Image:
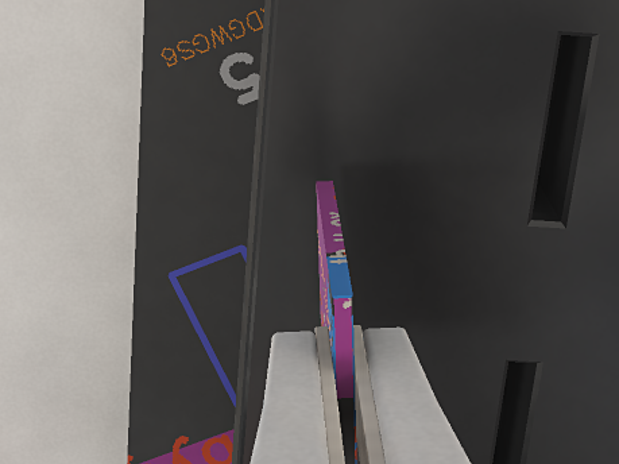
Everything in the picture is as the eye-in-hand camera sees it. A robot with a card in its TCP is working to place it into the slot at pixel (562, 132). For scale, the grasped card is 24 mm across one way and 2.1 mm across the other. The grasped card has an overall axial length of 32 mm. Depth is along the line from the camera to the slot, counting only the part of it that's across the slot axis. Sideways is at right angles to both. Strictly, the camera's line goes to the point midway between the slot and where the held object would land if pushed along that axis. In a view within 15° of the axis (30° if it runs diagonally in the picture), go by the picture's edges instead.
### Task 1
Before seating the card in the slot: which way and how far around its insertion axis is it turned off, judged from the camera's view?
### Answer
counterclockwise 6°

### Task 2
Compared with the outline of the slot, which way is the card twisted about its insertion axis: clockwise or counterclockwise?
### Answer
It's twisted counterclockwise.

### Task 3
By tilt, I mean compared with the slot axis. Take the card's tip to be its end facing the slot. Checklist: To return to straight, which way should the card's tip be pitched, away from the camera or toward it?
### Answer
The tip should be pitched 3° toward the camera.

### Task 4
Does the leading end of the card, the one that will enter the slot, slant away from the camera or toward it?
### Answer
away

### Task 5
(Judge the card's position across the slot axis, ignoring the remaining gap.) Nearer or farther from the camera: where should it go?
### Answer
nearer

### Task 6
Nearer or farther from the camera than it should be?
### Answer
farther

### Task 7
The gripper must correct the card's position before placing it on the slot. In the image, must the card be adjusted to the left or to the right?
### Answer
To the right

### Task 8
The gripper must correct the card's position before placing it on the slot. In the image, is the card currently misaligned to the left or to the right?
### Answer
To the left
